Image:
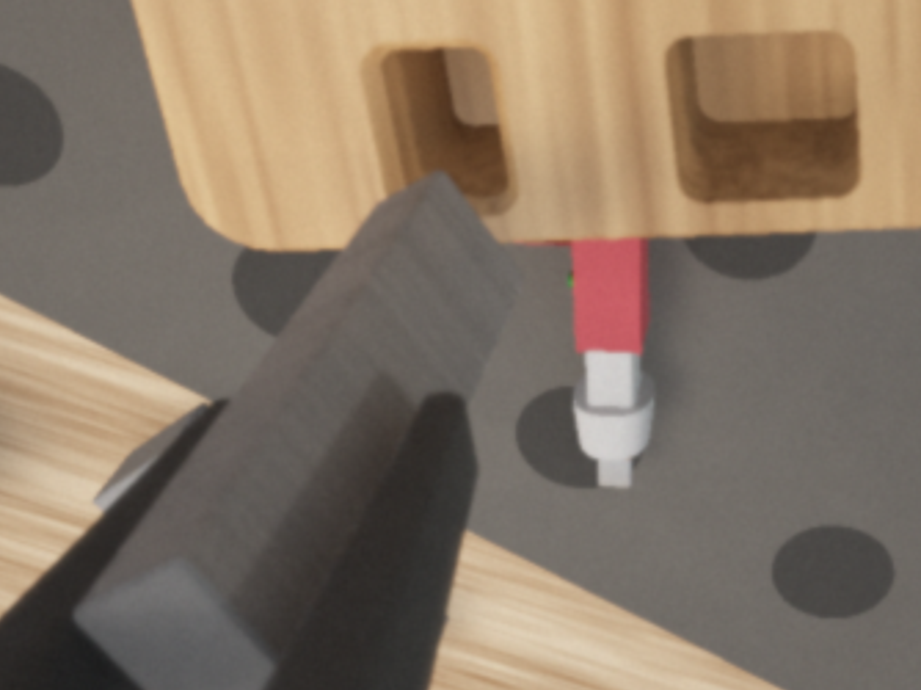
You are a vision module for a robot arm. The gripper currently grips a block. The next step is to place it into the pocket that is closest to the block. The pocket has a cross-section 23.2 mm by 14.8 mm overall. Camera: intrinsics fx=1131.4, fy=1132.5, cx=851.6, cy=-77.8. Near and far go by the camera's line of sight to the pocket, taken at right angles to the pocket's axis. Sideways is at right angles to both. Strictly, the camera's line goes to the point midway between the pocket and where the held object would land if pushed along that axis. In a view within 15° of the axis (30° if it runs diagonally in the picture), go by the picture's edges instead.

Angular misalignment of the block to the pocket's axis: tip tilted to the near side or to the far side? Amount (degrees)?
2.6° to the far side

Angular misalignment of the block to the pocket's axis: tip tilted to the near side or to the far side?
far side

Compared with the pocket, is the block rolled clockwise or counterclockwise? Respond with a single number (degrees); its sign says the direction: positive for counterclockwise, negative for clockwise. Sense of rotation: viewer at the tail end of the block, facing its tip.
27.2

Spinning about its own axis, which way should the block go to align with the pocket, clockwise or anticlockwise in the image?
It should go clockwise.

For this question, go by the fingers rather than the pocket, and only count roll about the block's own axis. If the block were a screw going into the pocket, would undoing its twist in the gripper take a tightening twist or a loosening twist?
It would take a tightening twist of 27.2 degrees.

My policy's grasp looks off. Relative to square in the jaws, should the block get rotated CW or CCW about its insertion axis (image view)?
CW

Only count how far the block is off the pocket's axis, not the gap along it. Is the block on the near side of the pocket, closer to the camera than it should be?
No

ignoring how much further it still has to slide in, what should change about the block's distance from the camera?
make it closer

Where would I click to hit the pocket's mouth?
(441, 131)

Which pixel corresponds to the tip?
(451, 242)

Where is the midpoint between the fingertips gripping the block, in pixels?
(352, 428)

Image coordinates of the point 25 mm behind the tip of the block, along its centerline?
(379, 365)

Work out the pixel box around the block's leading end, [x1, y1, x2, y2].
[376, 169, 524, 312]

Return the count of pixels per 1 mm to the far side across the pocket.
6.4

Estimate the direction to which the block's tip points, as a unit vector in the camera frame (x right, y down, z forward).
[-0.02, -0.28, 0.96]

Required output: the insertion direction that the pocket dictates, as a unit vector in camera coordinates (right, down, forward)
[0.00, -0.32, 0.95]

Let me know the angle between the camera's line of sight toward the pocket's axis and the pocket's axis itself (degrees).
35.0

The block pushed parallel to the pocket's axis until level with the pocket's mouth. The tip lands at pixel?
(465, 216)
